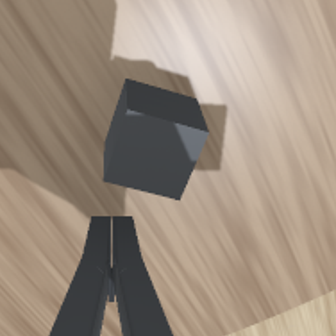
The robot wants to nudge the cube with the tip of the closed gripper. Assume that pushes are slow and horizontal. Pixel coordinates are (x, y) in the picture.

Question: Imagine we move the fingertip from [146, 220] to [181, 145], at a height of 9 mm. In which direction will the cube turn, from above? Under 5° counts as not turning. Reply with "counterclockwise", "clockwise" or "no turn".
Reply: counterclockwise
